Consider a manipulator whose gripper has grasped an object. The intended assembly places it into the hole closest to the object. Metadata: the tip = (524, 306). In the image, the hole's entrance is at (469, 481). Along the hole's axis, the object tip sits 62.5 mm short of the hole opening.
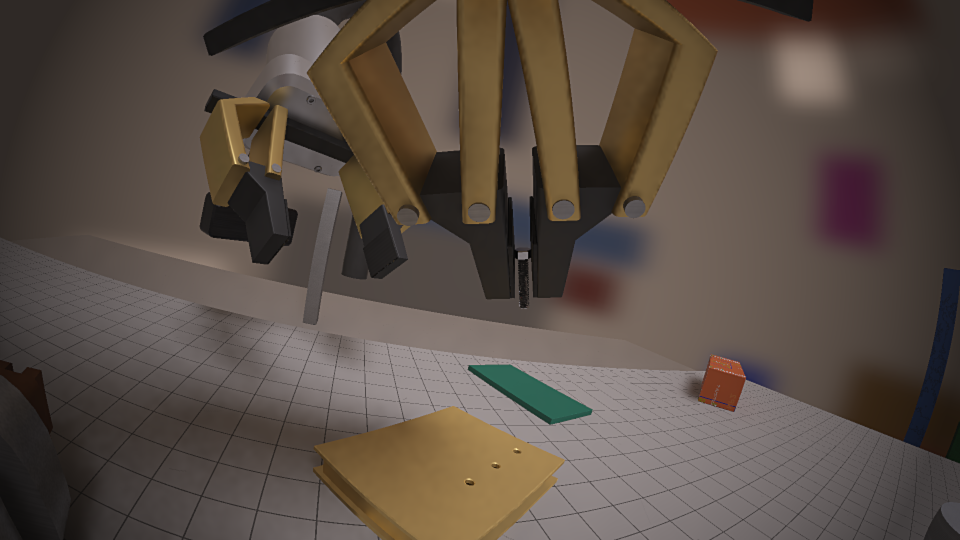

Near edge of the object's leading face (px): (524, 308)
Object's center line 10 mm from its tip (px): (523, 273)
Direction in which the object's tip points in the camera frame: [0.06, 0.96, 0.27]
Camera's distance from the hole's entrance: 12.6 cm
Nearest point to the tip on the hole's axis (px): (516, 304)
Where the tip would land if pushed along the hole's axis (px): (476, 483)

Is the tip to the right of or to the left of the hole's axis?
Right

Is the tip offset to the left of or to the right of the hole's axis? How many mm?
Right, 2.3 mm

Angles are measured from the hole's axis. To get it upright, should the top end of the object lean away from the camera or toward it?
away

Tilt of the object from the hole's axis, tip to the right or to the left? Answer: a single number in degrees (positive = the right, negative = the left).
+13.9

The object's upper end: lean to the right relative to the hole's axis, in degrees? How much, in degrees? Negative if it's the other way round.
-13.9
